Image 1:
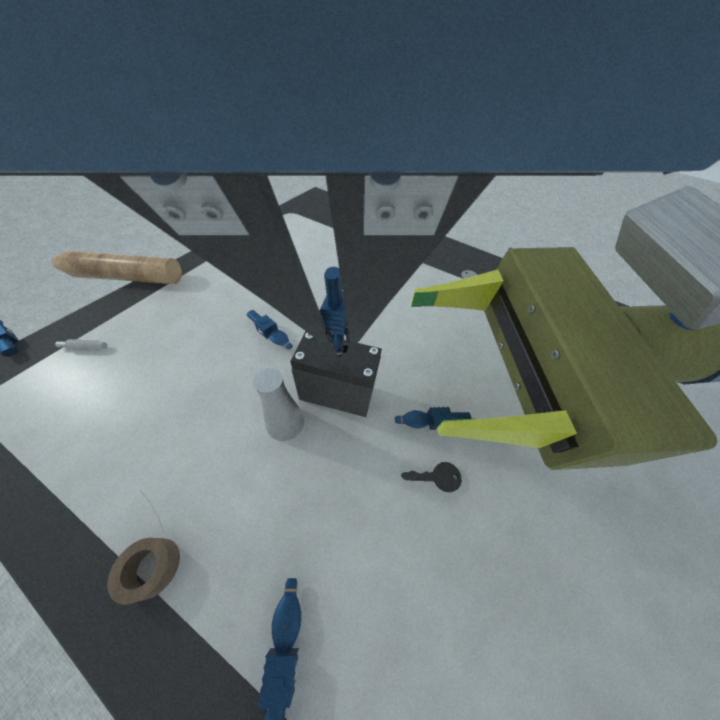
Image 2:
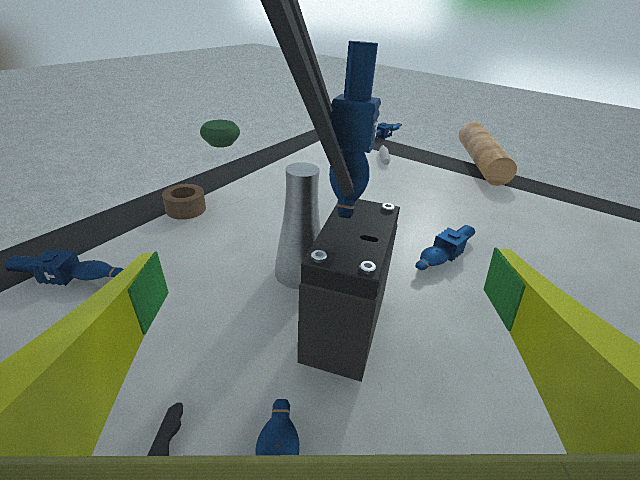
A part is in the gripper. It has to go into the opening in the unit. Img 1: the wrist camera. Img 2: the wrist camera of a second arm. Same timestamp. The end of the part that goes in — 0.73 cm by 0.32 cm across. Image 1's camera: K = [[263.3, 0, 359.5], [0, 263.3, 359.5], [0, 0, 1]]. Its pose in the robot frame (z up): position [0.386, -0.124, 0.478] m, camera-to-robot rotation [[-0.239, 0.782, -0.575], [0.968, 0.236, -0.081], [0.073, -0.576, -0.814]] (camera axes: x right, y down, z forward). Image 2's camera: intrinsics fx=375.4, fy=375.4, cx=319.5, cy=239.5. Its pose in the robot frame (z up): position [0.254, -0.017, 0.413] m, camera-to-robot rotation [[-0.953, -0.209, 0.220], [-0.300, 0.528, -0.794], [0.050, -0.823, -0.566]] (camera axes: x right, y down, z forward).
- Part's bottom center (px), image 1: (340, 354)
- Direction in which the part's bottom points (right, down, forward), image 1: [0.00, 0.59, 0.81]
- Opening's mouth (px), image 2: (369, 238)
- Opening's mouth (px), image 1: (345, 348)
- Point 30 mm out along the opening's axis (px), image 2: (378, 174)
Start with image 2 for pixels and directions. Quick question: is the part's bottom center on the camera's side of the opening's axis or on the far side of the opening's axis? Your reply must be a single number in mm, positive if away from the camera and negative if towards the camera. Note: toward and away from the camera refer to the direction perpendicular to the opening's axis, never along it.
2.1
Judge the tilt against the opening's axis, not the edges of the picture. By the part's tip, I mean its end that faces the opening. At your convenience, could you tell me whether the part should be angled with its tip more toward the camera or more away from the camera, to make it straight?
Away
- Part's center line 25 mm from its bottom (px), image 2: (350, 160)
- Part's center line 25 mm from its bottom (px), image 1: (338, 330)
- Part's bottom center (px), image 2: (344, 216)
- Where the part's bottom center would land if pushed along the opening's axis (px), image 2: (342, 232)
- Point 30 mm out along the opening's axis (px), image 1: (346, 320)
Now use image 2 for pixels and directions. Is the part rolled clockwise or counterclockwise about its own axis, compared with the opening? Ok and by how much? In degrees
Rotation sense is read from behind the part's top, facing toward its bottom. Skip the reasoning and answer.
1° counterclockwise
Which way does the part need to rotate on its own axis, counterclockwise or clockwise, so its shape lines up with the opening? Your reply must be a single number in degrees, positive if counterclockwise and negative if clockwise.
-1
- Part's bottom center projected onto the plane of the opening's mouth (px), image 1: (340, 361)
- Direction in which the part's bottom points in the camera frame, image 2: [-0.06, 0.86, 0.51]
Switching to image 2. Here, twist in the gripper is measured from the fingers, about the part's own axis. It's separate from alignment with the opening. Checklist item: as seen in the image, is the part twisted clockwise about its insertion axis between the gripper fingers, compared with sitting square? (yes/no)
Yes
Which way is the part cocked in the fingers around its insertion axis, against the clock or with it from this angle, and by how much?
With the clock, 13°
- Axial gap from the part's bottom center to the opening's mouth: 8.2 mm
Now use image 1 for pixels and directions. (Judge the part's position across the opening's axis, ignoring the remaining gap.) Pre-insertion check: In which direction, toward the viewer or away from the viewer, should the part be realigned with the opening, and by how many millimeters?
Away from the viewer, 11.4 mm
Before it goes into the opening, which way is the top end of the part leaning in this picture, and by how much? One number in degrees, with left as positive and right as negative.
4°
